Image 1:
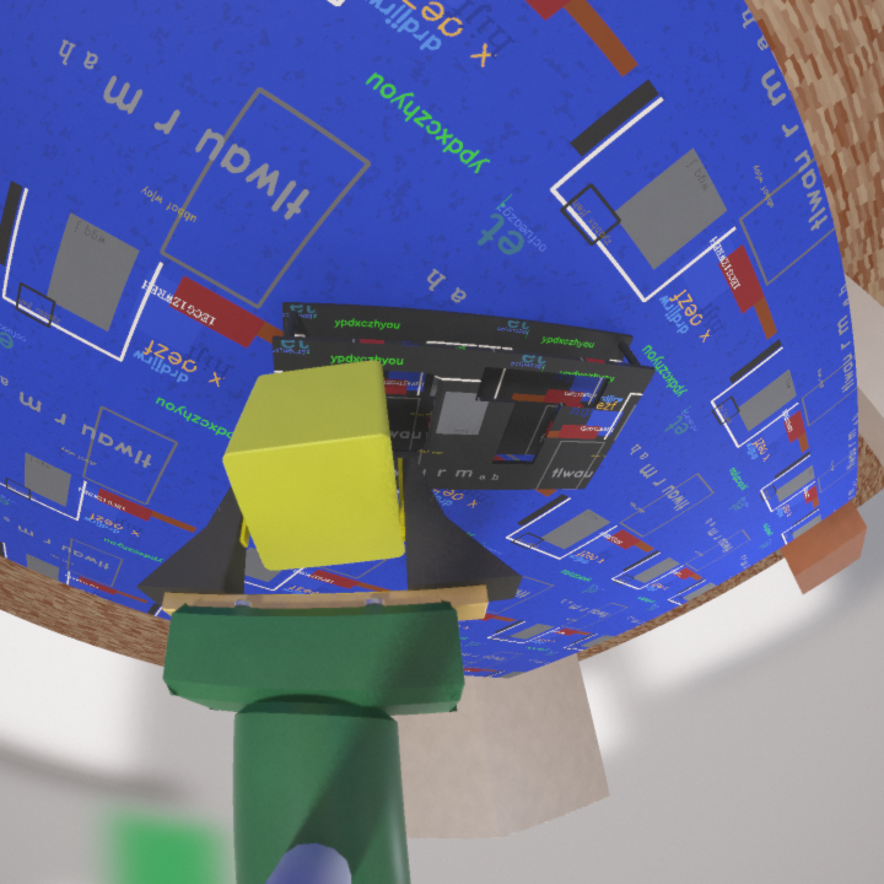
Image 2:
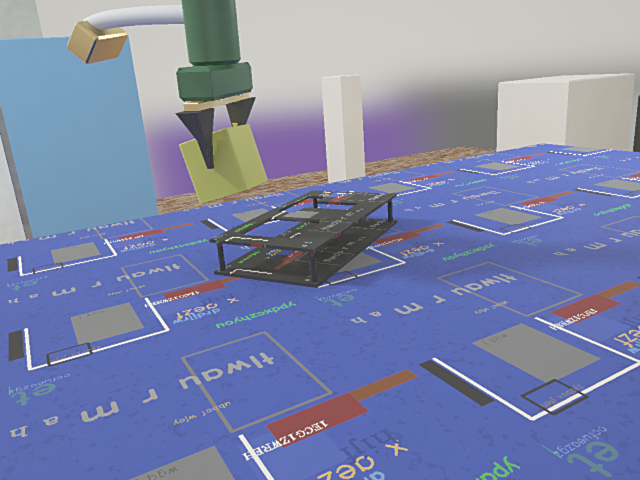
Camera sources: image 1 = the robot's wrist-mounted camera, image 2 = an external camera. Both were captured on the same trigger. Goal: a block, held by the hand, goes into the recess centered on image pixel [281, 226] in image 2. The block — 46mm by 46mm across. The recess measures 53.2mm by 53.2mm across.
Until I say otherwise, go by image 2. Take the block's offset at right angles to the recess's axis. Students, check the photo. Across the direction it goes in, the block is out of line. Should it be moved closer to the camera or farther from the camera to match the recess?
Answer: Farther
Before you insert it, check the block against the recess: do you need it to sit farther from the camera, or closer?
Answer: Farther
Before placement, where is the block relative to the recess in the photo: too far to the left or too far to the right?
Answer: It's too far to the left.
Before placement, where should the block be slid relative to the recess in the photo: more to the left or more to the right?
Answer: It should be slid more to the right.
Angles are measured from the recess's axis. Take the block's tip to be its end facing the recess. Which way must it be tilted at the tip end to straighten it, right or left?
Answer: left
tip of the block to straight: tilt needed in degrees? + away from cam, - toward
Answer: +9°
